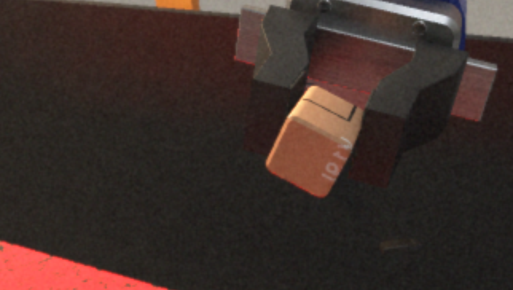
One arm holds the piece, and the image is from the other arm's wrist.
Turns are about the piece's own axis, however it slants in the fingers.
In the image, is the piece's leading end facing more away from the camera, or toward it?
Toward
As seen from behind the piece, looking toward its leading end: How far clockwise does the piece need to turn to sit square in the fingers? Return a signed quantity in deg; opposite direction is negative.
14.2
